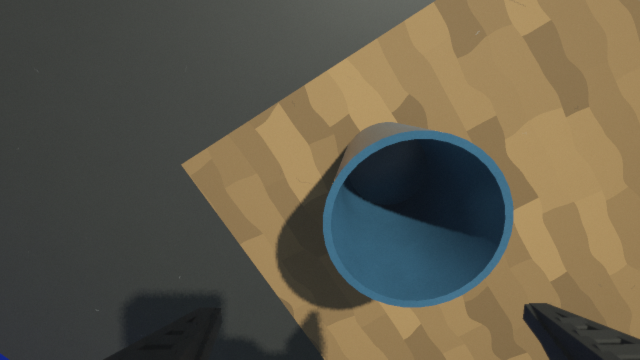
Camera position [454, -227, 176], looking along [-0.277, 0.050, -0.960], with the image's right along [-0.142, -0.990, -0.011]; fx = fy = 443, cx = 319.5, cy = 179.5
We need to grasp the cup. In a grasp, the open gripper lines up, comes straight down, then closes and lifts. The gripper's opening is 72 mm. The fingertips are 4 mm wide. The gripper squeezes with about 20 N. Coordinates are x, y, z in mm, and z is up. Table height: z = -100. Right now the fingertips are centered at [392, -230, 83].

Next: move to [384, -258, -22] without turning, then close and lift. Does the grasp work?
No.
